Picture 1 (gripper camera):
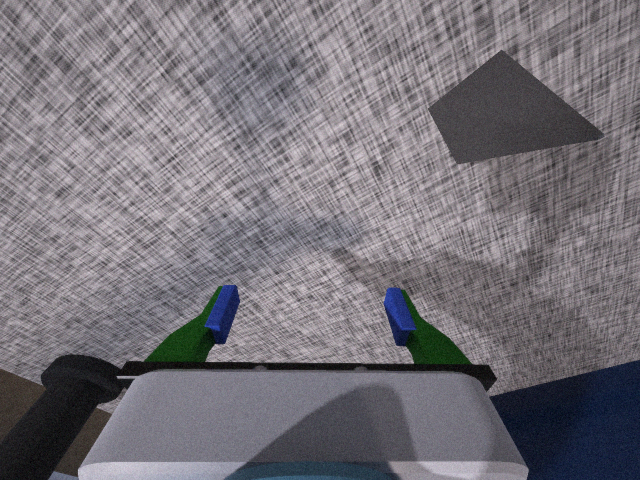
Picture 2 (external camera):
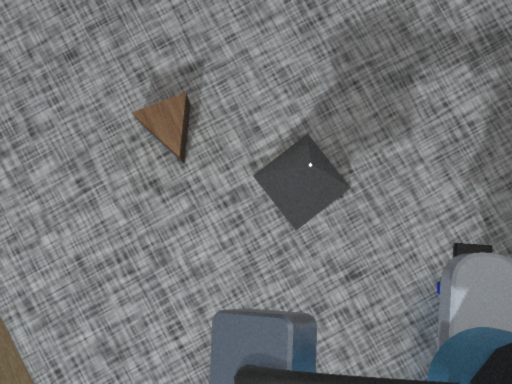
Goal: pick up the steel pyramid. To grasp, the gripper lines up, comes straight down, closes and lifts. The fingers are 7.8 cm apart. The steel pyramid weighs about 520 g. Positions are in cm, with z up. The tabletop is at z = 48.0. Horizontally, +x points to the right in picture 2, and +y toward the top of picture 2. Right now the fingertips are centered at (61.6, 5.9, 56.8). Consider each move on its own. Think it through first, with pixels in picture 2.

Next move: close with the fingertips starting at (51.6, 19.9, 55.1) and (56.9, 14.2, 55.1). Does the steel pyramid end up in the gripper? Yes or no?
Open fingertips: (262, 121) and (353, 217)
Their height above the table: 7.1 cm
Way in: clear.
The fingers overlap it by 1.3 cm from their tips.
Width at the pads: 0.8 cm
Once gripped, the pads press on it about 15° from head-on.
Weight: about 520 g
Center of mass: (303, 178), 0.0 cm horizontally from the middle of where it's gripped
The pads can hold that.
Answer: Yes

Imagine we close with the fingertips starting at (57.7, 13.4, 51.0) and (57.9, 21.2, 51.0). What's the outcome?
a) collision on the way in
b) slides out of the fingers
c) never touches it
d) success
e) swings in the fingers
Open fingertips: (358, 235) and (359, 114)
Their height above the table: 3.0 cm
Way in: clear.
Between the pads: nothing. They close 0.8 cm to the side of it.
Answer: c

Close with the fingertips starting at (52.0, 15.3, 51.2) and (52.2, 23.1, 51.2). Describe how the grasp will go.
Open fingertips: (268, 204) and (271, 84)
Their height above the table: 3.2 cm
Way in: clear.
The fingers overlap it by 0.8 cm from their tips.
They only catch its edge, so the first finger pushes it aside.
Answer: A finger catches its edge, and pushes it aside.

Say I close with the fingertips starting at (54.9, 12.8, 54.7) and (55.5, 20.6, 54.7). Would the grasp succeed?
Open fingertips: (319, 242) and (327, 112)
Their height above the table: 6.7 cm
Way in: clear.
The fingers overlap it by 0.7 cm from their tips.
They meet a corner or a slope.
That's too steep for friction to hold.
Answer: No.
